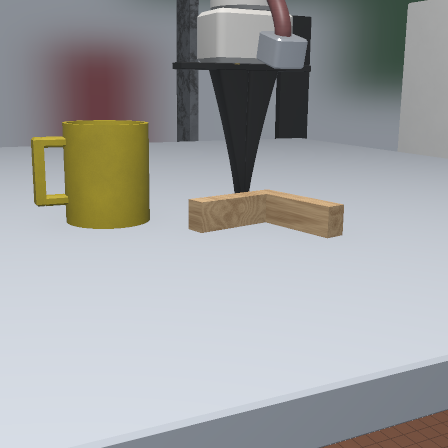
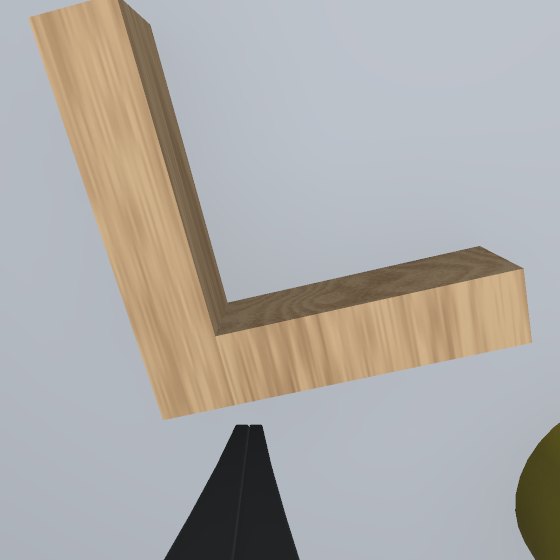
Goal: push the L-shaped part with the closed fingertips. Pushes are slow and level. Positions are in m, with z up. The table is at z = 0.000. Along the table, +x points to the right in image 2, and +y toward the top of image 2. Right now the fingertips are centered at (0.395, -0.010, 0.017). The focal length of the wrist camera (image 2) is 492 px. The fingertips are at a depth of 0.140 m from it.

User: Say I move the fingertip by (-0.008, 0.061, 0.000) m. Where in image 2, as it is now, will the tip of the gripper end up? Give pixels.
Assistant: (215, 233)

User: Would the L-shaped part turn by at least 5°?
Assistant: Yes

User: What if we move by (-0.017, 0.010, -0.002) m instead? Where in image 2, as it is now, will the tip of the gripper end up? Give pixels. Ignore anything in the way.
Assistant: (189, 407)

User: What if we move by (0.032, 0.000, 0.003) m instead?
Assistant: (364, 451)
